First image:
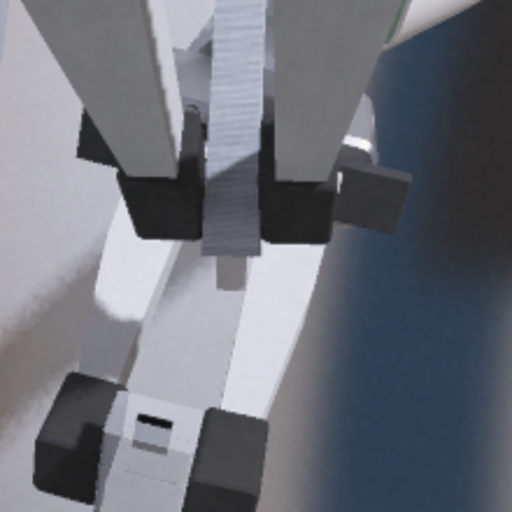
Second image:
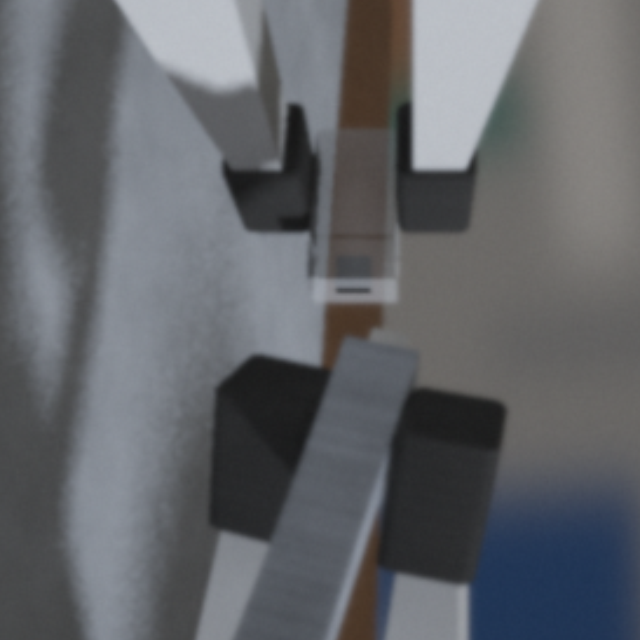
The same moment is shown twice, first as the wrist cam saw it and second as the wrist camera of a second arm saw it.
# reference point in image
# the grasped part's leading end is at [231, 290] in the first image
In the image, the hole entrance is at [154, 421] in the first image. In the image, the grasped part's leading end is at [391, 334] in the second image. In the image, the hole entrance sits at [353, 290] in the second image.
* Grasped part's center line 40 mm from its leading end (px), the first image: [240, 22]
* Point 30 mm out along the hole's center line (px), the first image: [191, 232]
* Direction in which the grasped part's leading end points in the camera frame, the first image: [-0.02, 0.99, -0.13]
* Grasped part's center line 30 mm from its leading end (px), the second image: [316, 552]
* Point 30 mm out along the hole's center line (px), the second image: [347, 504]
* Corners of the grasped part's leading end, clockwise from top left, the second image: [373, 327], [410, 334], [409, 342], [372, 335]
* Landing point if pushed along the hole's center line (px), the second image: [392, 237]
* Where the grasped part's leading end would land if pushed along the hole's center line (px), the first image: [215, 356]
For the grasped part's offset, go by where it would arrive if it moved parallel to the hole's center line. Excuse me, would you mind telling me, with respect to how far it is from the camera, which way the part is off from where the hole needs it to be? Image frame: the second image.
Too near the camera
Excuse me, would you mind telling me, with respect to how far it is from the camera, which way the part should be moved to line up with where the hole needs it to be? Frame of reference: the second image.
Farther from the camera
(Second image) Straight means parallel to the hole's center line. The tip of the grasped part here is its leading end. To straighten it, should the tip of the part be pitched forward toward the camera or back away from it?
The tip should be pitched forward toward the camera.
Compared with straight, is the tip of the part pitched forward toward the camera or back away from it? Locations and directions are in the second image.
The tip is pitched back away from the camera.
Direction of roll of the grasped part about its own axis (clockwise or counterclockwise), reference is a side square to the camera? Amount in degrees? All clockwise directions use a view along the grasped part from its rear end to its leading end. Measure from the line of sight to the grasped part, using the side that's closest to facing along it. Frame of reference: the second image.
Unclear from this view: somewhere between 12° clockwise and 17° counterclockwise. A closer look or another angle would help.
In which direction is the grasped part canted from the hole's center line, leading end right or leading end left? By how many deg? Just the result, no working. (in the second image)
Right, 13°
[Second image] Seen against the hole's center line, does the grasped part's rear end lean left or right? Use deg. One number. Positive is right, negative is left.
-13
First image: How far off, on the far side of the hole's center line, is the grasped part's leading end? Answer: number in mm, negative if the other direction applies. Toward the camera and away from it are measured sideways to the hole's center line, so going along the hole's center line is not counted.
+18
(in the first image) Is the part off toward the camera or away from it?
away
